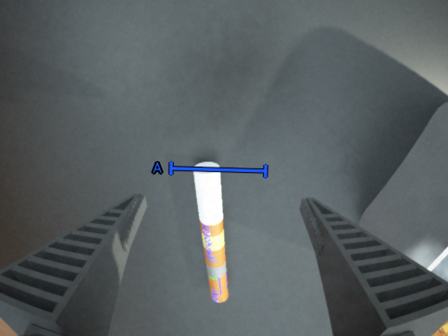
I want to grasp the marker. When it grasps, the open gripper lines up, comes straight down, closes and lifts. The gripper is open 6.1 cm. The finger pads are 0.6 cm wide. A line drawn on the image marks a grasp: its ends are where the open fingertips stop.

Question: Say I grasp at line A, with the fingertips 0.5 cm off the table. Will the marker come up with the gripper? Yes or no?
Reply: Yes
